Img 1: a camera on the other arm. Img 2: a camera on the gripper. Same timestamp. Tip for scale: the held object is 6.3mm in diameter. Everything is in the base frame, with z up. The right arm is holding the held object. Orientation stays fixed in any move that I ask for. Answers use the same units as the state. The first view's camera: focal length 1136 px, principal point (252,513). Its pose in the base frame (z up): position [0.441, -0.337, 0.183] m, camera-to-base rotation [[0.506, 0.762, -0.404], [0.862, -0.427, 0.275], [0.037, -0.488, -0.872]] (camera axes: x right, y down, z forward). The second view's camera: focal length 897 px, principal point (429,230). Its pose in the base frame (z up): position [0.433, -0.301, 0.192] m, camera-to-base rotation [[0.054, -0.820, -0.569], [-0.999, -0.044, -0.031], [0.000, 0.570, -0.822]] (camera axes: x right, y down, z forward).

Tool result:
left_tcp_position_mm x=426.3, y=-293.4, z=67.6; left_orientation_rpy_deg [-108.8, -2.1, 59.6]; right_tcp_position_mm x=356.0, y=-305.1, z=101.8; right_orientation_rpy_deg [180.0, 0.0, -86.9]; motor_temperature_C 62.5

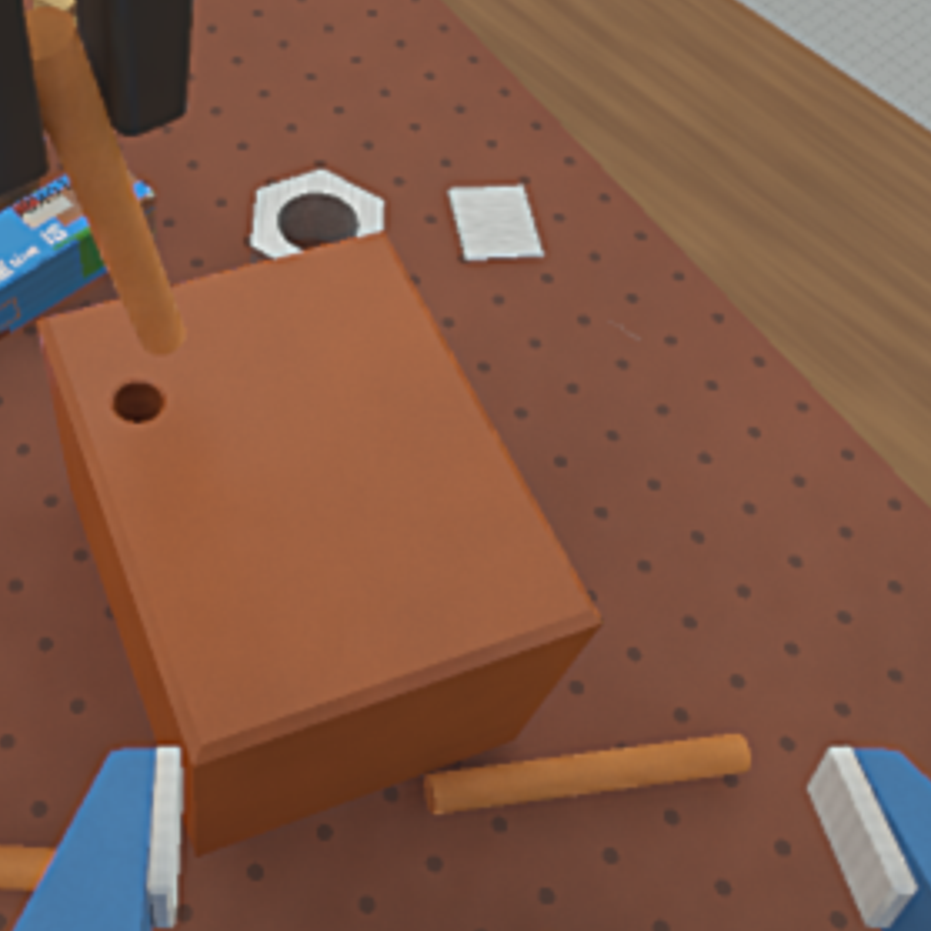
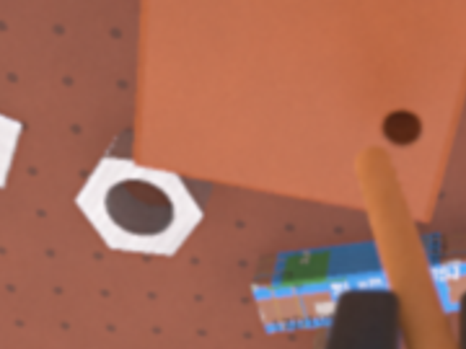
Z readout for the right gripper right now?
101.8 mm

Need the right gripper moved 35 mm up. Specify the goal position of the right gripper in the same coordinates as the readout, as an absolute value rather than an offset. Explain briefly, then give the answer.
Now at x=356.0, y=-305.1, z=101.8
Move by x=0.0, y=0.0, z=35.0
x: 356.0 + 0.0 = 356.0
y: -305.1 + 0.0 = -305.1
z: 101.8 + 35.0 = 136.8
=> x=356.0, y=-305.1, z=136.8
